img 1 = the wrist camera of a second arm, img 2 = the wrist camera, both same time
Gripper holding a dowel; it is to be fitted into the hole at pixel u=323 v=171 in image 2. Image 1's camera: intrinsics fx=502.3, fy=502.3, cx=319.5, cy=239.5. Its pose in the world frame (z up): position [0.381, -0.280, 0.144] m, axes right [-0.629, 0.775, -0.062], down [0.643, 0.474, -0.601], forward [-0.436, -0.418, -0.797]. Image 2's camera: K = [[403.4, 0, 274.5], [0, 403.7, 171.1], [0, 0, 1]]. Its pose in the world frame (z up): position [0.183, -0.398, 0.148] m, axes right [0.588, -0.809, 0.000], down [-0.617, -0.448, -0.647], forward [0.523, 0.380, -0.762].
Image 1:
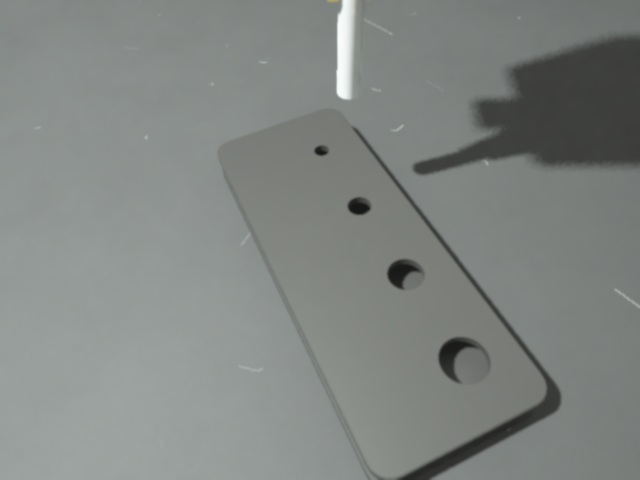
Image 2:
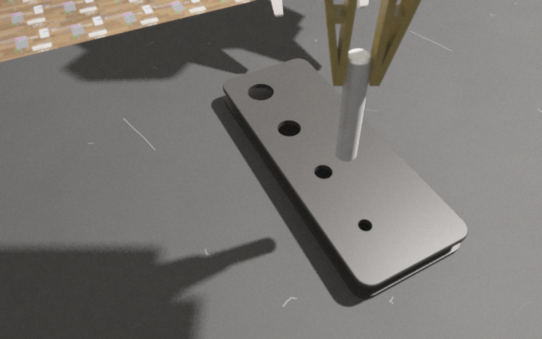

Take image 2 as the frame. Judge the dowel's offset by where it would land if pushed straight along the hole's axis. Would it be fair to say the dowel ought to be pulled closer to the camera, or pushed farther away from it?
pushed
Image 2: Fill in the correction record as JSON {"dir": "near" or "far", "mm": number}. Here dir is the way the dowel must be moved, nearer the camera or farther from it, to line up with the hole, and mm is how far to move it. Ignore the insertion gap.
{"dir": "far", "mm": 18}
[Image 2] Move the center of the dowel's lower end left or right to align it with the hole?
Left
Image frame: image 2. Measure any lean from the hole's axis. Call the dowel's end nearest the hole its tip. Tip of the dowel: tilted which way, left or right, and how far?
2° to the right
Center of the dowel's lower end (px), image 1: (349, 93)
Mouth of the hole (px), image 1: (359, 206)
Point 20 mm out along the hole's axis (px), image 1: (359, 164)
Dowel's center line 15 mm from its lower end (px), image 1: (350, 50)
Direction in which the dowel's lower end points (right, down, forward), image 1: [0.02, 0.60, 0.80]
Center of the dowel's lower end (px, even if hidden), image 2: (345, 154)
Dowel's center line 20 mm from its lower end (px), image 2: (351, 111)
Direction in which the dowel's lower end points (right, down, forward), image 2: [0.04, 0.65, 0.76]
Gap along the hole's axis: 32 mm
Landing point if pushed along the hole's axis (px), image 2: (335, 207)
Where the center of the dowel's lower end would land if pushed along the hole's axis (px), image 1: (350, 166)
